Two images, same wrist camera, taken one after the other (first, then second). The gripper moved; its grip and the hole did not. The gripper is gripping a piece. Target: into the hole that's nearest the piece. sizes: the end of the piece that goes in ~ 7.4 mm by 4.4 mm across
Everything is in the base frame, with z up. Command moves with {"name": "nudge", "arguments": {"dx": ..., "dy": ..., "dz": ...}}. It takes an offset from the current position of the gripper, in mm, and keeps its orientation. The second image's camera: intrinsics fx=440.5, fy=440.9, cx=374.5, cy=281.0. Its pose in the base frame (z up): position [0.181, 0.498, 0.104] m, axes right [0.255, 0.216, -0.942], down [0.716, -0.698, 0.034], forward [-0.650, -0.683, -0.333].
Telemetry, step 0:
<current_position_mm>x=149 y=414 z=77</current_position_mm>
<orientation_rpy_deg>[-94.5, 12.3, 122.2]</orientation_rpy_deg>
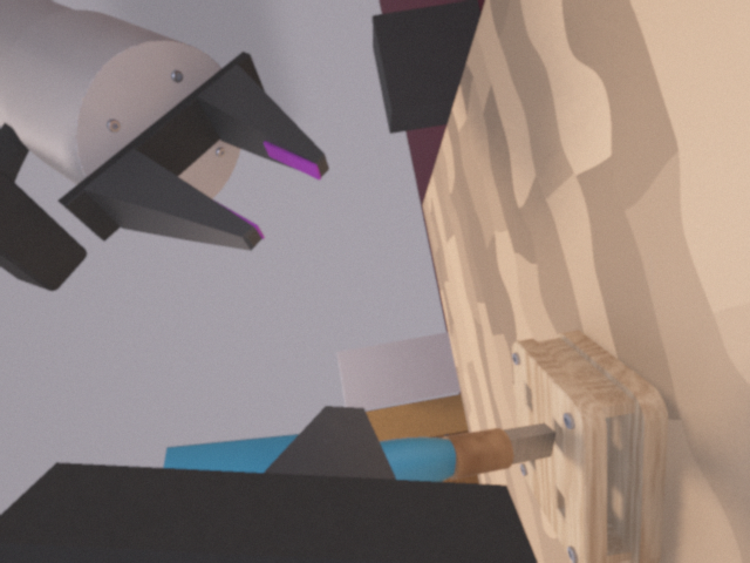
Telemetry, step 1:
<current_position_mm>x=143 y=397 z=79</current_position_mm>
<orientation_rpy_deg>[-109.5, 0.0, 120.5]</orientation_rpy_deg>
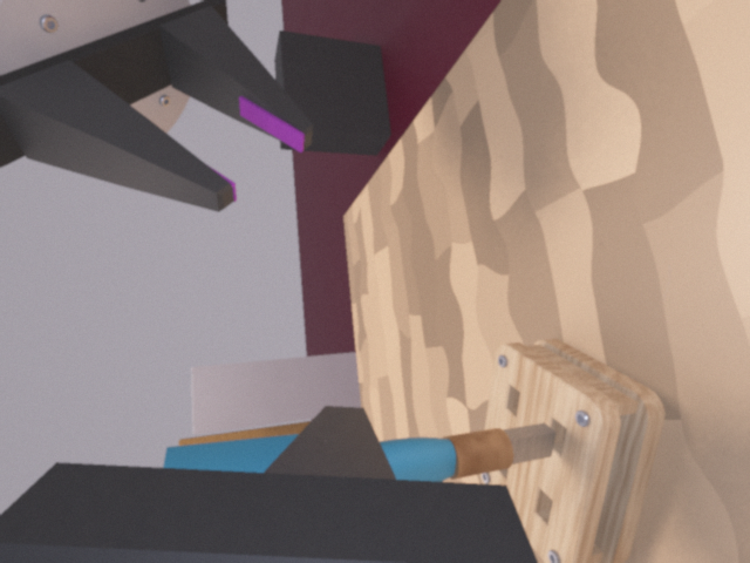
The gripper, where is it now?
x=143 y=397 z=79

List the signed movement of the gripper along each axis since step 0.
x=-6 y=-17 z=2

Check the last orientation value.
[-109.5, 0.0, 120.5]

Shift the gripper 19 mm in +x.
{"name": "nudge", "arguments": {"dx": 19, "dy": 0, "dz": 0}}
